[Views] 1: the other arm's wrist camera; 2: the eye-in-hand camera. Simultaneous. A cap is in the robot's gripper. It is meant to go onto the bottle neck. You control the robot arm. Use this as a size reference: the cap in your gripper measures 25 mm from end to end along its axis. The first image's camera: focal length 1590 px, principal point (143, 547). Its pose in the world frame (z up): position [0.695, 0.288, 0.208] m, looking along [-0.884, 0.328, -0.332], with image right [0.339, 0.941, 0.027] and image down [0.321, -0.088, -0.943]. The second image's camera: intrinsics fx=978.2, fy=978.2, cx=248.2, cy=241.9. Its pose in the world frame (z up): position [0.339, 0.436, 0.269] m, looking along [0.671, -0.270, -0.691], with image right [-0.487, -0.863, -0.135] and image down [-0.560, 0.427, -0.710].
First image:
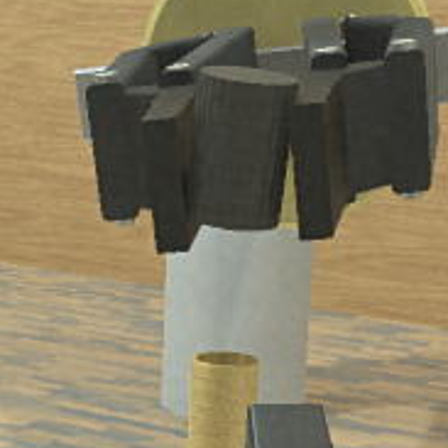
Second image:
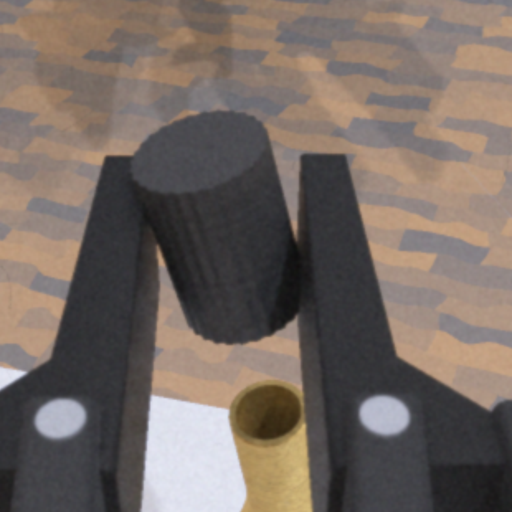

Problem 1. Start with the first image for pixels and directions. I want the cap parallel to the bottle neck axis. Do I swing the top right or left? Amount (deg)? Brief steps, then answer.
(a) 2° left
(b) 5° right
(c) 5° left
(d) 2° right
Leading end at (231, 218)
20 mm back along its center line: (245, 106)
If it were straight, that would be at (236, 104)
The difference has a component of 9.2 px right
At about 5.66 px/mm, that's 9.2 / 5.66 = 1.6 mm
Its top leans asin(1.6 / 20) = 5° that way, so its leading end points left
Final answer: c

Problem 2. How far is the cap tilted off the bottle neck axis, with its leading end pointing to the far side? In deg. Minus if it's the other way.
6

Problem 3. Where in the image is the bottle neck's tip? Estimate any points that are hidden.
(225, 358)

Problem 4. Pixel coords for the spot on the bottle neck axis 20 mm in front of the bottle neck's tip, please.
(229, 251)

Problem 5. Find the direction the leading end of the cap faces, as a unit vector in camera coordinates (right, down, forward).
[-0.10, 0.90, 0.43]

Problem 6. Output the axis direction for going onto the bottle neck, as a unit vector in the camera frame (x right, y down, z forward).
[-0.03, 0.94, 0.33]

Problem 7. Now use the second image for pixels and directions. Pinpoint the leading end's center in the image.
(245, 299)

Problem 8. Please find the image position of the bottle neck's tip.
(268, 411)

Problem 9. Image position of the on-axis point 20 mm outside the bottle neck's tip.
(251, 328)

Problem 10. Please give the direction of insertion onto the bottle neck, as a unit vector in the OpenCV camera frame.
[0.14, 0.71, 0.69]

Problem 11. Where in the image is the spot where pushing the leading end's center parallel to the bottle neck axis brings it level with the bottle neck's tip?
(268, 409)

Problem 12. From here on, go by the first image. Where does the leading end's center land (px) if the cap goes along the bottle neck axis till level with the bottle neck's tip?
(224, 358)

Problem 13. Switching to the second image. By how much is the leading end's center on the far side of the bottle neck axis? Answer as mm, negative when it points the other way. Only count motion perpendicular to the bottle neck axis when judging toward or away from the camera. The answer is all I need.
0.3

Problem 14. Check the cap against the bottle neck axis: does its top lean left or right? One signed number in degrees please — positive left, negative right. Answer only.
4

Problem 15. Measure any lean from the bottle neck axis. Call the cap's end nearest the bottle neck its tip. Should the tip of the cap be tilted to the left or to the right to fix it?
The tip should be tilted to the left.
